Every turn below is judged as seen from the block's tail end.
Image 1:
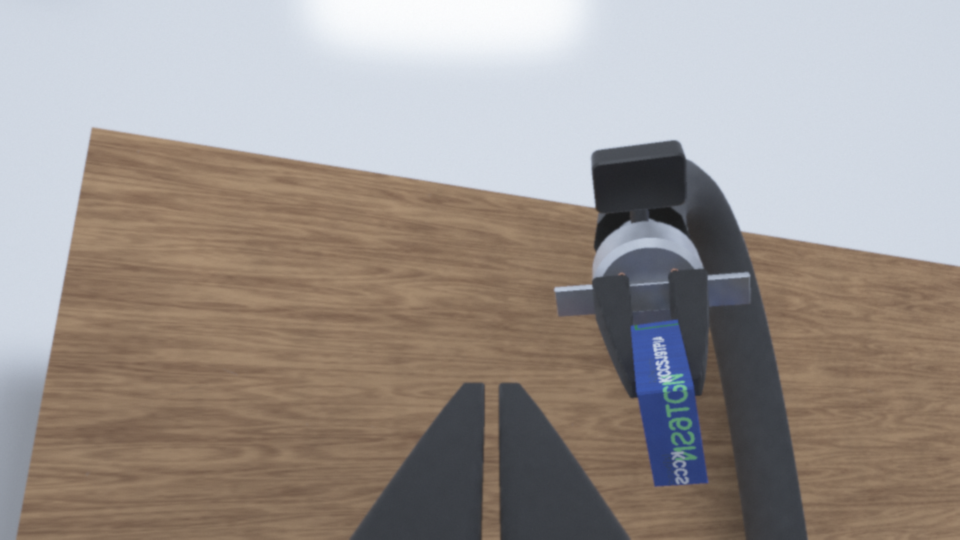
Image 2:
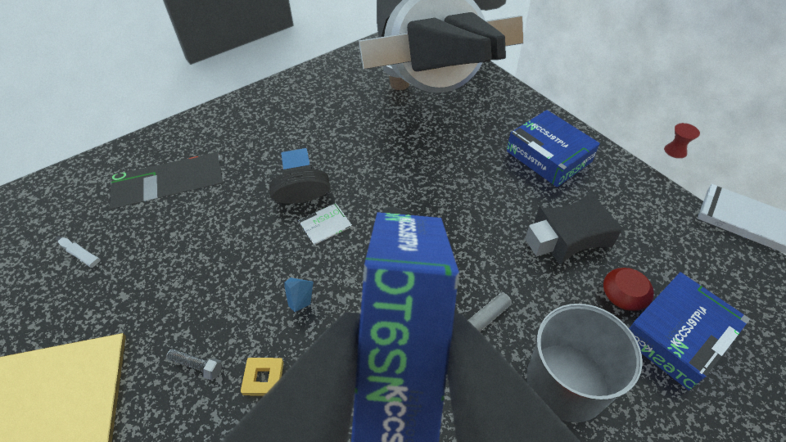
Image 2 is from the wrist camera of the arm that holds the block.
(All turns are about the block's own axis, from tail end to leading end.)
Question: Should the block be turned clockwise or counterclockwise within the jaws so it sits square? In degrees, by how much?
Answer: 5° counterclockwise
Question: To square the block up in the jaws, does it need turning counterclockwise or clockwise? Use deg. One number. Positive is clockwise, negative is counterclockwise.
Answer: -5
